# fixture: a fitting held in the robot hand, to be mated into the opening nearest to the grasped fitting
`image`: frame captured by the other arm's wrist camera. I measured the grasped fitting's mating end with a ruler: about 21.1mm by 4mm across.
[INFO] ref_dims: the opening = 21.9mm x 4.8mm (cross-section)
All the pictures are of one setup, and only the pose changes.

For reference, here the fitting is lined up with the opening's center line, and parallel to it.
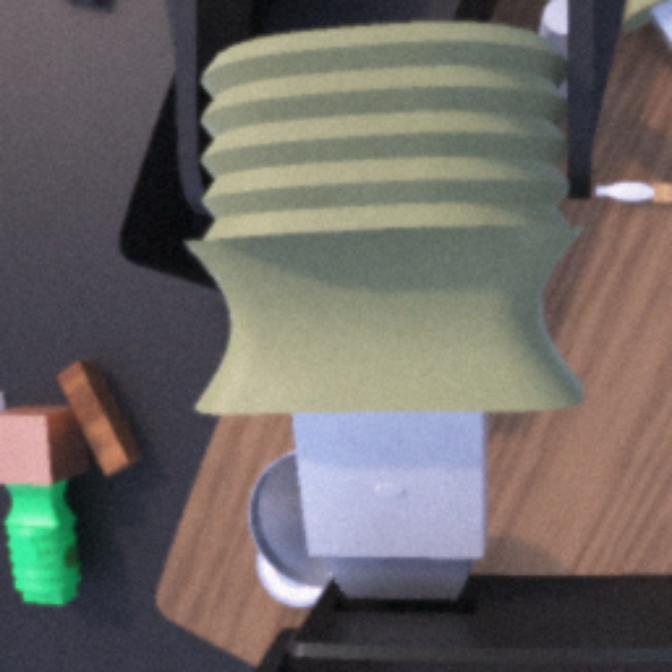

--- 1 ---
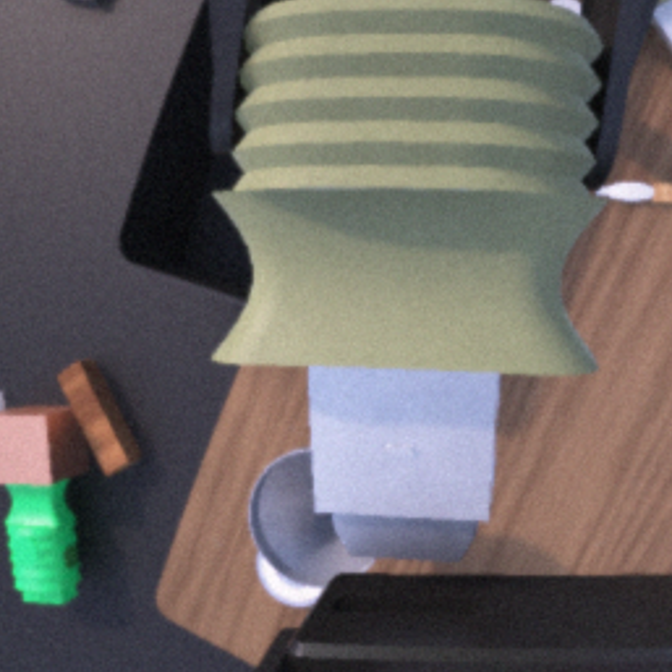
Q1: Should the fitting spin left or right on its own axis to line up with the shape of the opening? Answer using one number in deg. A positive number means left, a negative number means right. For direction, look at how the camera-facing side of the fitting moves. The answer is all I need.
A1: +1
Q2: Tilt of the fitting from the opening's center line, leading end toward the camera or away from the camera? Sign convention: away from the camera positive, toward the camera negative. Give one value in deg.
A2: +1
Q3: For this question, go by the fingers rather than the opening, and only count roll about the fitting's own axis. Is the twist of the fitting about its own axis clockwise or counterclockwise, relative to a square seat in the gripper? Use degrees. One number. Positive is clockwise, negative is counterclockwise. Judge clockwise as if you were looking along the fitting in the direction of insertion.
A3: +15
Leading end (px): (406, 555)

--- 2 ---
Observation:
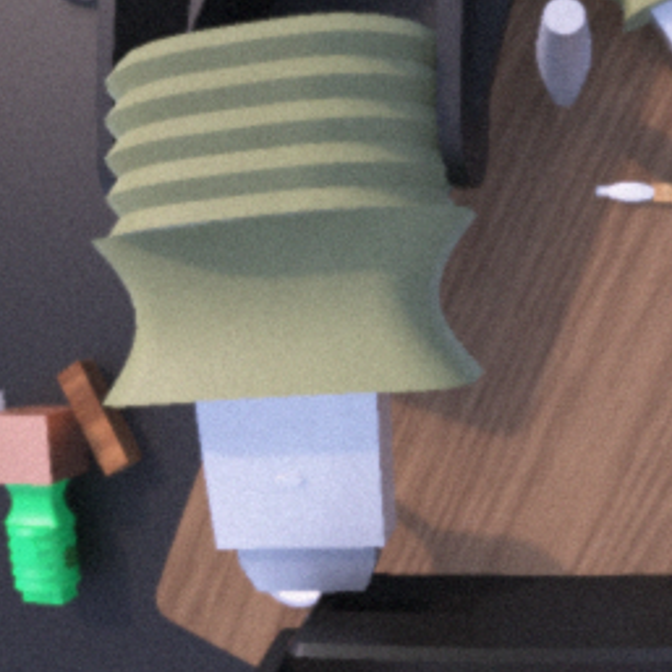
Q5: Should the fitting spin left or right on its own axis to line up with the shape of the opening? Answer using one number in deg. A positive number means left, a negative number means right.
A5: +1
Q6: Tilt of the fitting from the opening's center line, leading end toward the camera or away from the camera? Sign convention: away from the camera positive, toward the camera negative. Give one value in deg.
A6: -3
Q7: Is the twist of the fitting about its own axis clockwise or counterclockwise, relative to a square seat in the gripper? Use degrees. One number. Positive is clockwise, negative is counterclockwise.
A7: -8
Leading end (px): (313, 587)

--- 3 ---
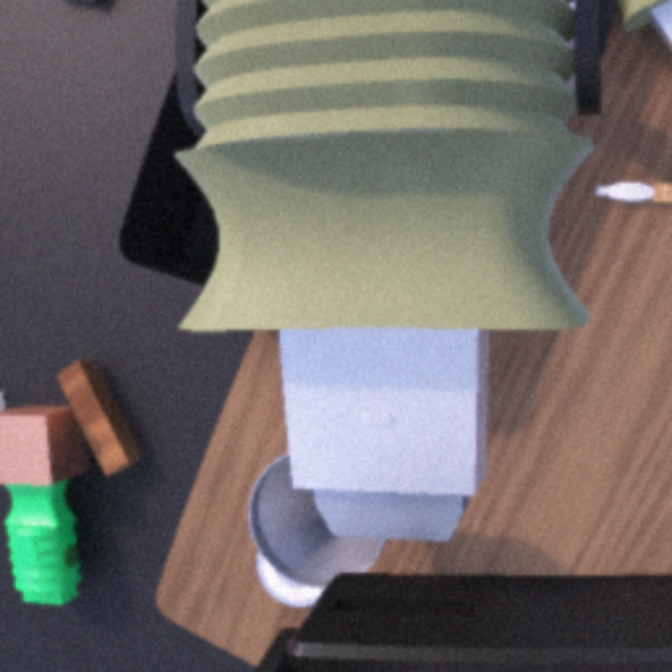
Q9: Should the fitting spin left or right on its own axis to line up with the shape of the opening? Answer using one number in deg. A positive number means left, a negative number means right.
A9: -4
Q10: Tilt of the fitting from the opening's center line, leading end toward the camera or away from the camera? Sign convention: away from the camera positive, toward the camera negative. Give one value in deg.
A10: +1
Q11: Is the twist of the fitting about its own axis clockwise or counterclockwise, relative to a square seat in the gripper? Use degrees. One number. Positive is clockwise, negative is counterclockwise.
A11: 0
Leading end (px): (392, 534)

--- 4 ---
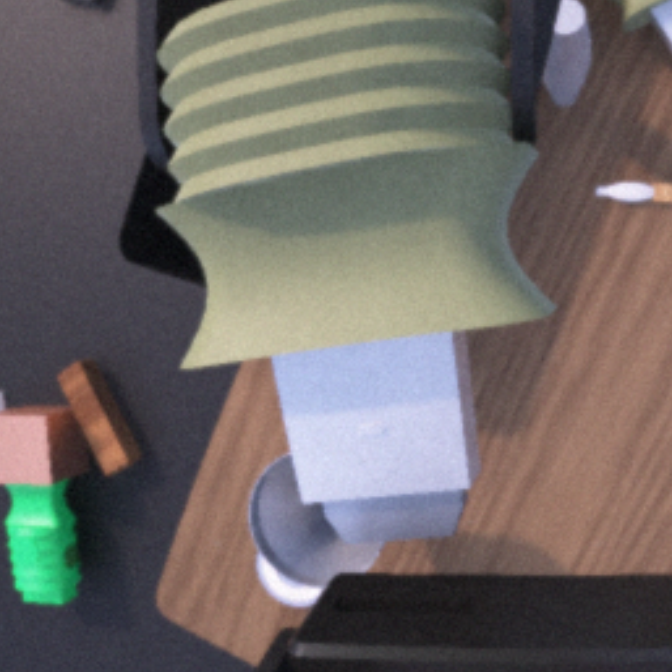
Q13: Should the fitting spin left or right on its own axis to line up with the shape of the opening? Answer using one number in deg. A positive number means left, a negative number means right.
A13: -4
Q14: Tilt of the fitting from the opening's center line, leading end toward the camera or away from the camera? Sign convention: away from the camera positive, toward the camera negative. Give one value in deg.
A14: -2
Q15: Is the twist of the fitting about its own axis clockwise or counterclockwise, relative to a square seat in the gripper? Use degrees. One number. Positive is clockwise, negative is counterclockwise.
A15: +4
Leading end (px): (401, 536)

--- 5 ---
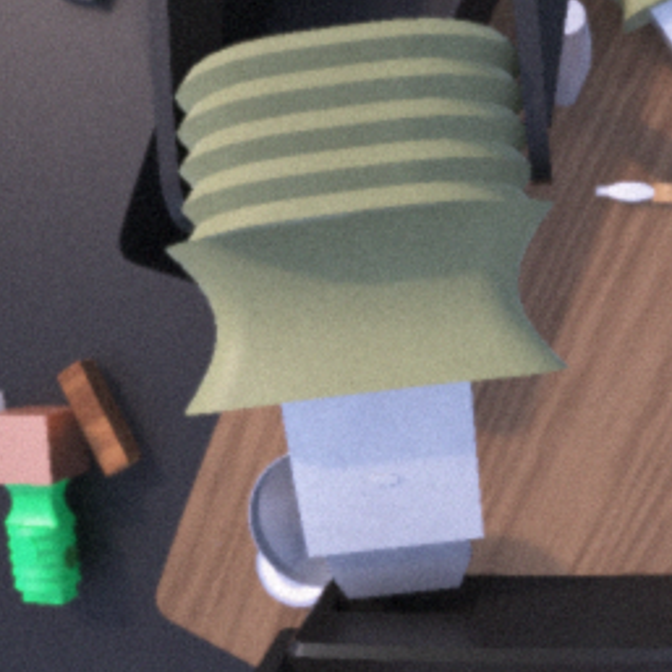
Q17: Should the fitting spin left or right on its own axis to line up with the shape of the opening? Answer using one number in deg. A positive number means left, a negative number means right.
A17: +7
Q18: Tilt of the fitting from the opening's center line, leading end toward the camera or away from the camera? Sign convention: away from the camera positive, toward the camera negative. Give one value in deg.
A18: -6
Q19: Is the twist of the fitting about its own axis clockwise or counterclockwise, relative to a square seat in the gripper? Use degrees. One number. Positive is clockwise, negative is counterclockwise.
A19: -7
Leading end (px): (404, 589)

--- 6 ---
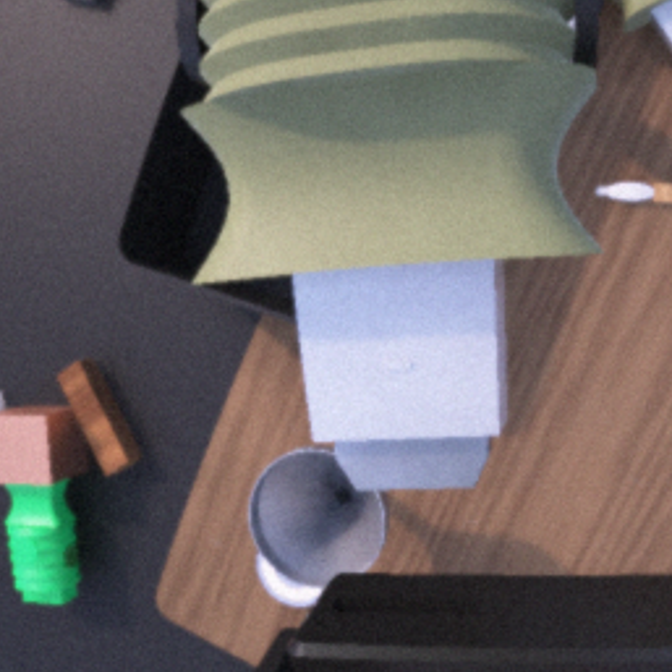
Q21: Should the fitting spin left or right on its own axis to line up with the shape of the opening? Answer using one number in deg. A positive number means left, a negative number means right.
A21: -3
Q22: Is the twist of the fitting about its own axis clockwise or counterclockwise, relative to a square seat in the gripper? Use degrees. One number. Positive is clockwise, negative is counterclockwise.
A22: +3
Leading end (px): (416, 485)

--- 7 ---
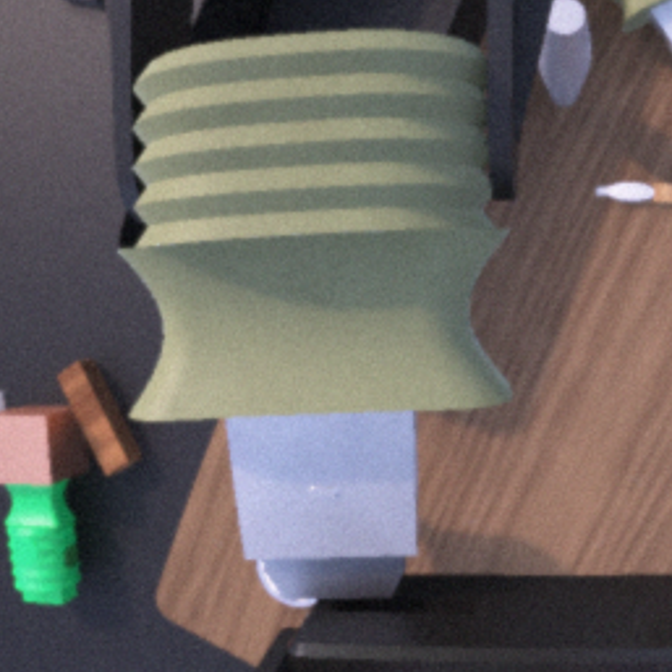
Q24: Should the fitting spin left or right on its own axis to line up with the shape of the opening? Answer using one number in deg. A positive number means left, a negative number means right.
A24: +7
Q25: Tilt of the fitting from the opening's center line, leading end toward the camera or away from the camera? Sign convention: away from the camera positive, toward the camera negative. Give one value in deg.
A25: 0
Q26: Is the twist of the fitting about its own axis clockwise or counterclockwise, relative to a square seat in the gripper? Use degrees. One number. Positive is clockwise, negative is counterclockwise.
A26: -7
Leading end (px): (338, 594)
